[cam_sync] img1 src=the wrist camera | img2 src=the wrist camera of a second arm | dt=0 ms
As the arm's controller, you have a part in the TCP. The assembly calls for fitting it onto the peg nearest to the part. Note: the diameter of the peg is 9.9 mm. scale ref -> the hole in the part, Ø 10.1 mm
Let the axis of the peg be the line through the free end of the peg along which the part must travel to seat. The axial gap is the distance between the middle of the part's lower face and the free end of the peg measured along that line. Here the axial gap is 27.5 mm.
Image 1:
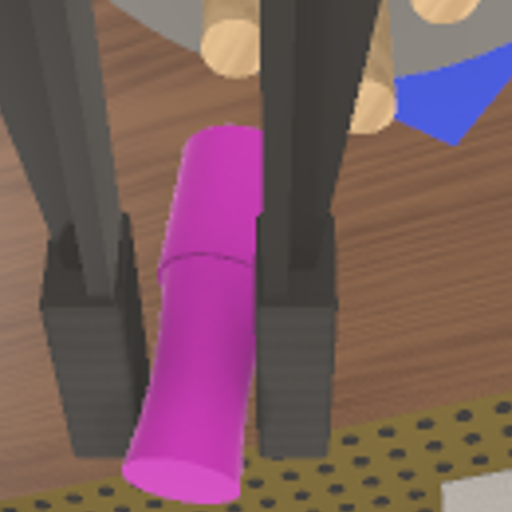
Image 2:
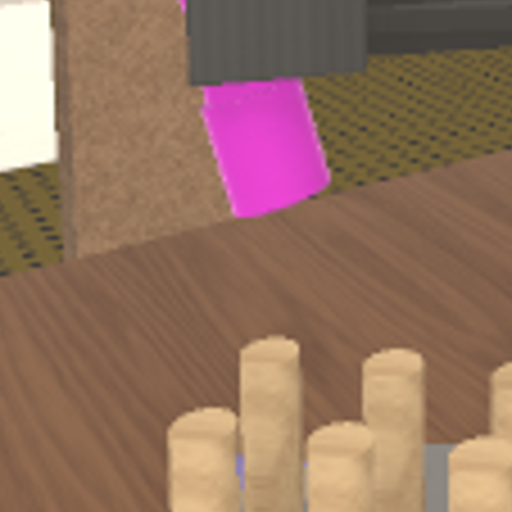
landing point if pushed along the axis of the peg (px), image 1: [247, 31]
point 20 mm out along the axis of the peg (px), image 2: [266, 238]
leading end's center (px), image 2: [283, 197]
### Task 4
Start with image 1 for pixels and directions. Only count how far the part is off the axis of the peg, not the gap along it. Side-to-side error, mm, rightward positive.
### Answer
2 mm
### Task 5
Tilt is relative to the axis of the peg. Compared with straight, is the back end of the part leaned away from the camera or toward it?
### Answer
Away from the camera
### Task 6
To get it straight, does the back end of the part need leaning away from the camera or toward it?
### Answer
Toward the camera
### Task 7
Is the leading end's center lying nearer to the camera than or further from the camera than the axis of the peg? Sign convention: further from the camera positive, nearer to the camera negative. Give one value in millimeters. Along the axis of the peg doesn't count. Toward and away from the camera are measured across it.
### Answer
-3
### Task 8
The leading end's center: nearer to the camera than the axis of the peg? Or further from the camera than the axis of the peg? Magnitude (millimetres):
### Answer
nearer, 3 mm
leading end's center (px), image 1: [244, 162]
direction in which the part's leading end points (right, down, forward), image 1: [0.16, -0.94, 0.30]
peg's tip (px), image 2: [269, 352]
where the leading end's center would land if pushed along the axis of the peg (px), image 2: [287, 355]
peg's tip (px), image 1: [235, 49]
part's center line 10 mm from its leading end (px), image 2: [265, 140]
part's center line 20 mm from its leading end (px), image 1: [217, 296]
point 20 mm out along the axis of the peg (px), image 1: [232, 141]
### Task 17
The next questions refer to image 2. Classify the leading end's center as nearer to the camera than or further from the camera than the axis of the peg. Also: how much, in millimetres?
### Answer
nearer, 2 mm
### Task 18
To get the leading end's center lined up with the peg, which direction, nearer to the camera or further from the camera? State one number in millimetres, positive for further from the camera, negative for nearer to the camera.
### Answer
2
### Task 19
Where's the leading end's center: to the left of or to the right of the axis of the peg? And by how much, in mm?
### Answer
right, 3 mm
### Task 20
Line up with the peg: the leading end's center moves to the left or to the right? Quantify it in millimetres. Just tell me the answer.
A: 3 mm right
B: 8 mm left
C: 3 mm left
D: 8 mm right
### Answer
C
